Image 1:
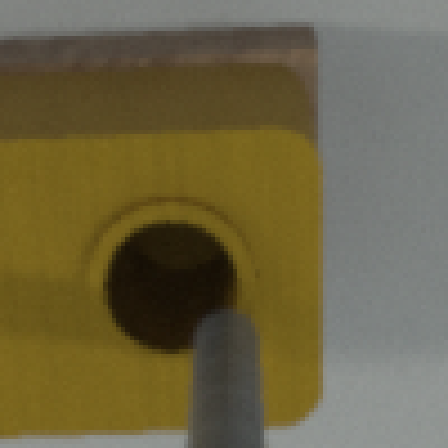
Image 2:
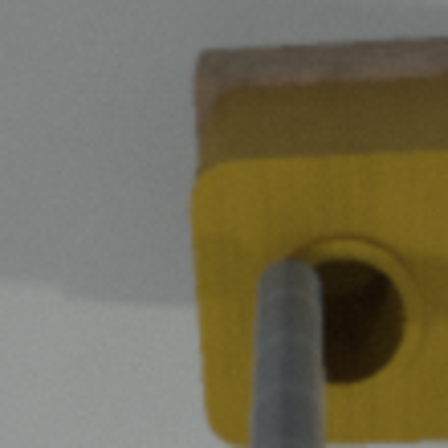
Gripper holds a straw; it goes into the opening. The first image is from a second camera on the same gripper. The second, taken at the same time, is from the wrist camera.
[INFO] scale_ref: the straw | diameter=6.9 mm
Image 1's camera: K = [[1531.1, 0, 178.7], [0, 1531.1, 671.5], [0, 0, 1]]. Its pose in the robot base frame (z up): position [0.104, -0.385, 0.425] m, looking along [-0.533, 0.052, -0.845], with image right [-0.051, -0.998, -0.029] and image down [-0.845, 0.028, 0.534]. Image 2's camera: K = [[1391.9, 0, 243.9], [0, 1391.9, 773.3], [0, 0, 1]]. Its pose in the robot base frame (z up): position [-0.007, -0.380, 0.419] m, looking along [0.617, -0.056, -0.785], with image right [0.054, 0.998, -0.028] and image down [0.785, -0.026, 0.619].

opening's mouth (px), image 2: [341, 323]
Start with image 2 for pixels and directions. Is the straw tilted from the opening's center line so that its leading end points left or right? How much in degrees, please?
0°
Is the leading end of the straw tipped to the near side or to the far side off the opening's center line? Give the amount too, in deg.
near side, 5°
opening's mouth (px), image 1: [171, 288]
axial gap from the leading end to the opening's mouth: 3.1 mm
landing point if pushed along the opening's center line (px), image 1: [227, 331]
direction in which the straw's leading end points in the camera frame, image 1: [0.03, -0.46, 0.89]
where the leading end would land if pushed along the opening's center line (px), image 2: [288, 280]
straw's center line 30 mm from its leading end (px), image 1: [226, 430]
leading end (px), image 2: [288, 290]
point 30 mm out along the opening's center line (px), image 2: [349, 437]
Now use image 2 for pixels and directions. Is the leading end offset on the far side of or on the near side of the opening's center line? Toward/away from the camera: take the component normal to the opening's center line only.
near side
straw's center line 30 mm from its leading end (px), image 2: [287, 428]
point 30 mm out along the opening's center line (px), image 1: [160, 394]
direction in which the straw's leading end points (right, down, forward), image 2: [0.03, -0.69, 0.73]
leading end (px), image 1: [227, 341]
